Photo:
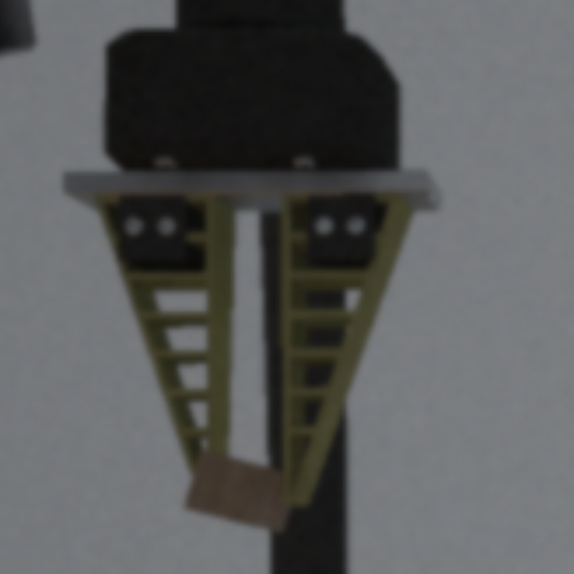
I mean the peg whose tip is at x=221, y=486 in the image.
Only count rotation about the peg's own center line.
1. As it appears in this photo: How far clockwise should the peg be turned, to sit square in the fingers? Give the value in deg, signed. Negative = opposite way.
-16
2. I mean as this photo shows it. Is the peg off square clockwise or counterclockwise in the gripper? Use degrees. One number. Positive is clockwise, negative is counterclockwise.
16
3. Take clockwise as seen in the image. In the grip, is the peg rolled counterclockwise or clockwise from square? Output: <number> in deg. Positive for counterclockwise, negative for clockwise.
-16
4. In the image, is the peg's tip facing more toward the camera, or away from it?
Toward
